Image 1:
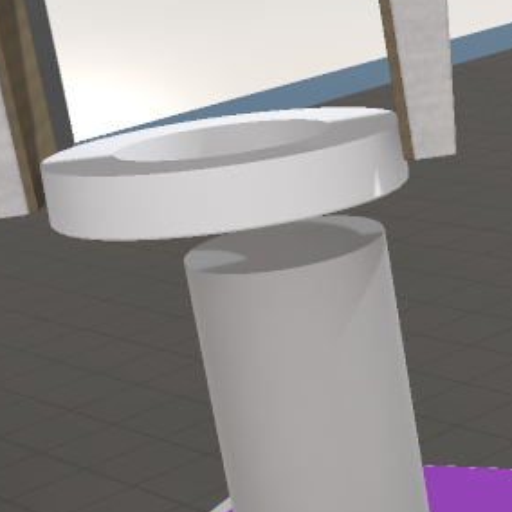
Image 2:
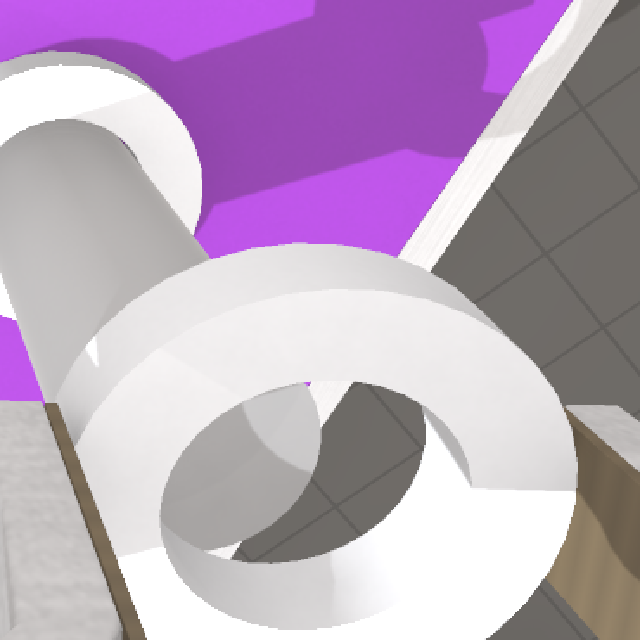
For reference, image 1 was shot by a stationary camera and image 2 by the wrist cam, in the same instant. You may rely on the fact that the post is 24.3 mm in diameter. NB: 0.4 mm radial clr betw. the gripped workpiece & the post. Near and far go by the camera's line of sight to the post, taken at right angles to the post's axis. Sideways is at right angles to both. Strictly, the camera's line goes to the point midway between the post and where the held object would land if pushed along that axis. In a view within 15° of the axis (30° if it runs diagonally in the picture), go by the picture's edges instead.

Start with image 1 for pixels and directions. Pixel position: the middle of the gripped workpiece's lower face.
(232, 199)

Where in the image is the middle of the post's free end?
(284, 243)

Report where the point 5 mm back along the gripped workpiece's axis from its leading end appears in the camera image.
(225, 156)

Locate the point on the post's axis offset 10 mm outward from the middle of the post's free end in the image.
(270, 162)

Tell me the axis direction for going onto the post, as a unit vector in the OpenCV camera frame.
[0.13, 0.94, 0.32]

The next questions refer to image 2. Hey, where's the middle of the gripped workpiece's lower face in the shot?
(279, 449)

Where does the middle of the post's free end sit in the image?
(193, 446)

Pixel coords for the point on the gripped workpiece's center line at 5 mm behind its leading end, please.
(303, 491)

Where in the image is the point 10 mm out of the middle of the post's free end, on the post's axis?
(234, 522)

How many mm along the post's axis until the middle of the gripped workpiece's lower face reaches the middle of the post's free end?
7 mm

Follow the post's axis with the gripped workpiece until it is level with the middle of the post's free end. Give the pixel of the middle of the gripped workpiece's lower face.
(245, 397)

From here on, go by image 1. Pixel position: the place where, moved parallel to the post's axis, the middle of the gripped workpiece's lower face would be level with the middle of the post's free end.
(243, 260)

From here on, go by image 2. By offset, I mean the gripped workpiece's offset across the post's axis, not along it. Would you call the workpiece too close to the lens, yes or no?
Yes

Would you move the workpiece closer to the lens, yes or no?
No

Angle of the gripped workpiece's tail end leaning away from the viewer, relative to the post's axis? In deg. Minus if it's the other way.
1.9

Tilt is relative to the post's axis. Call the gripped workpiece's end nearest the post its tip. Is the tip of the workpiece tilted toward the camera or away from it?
toward

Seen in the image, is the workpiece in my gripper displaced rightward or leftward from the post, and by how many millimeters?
Rightward, 7 mm

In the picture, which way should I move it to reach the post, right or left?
left

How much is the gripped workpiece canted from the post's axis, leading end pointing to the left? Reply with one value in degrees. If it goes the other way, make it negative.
-2.5

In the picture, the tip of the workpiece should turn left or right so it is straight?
left
